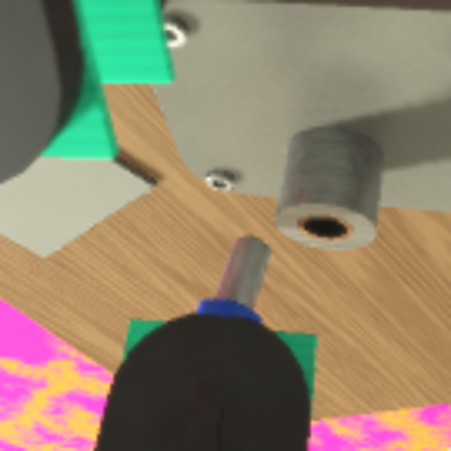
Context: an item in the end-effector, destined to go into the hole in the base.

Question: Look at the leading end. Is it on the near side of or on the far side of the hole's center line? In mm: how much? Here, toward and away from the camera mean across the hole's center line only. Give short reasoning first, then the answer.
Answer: Leading end at [254, 243], hole at [325, 227]
Gap along the axis ≈ 2.7 mm
Pushed straight in, it lands at [257, 225]
Its miss has a component of 8.4 px to the far side
Scale that way ≈ 3.08 px/mm
Offset = 8.4 / 3.08 = 2.7 mm
So: 2.7 mm to the far side
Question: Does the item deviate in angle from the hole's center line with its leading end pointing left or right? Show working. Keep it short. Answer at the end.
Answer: Leading end at [254, 243]
10 mm back along its center line: [233, 307]
If it were straight, that would be at [241, 311]
The difference has a component of 8.8 px left
At about 7.57 px/mm, that's 8.8 / 7.57 = 1.2 mm
Its rear end leans asin(1.2 / 10) = 7° that way, so its leading end points right
So: Right
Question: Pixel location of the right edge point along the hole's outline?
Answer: [347, 231]
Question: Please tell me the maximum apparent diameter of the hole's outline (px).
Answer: 45
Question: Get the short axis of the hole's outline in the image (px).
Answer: 19
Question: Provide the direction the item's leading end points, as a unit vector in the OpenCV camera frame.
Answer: [0.24, -0.80, 0.55]
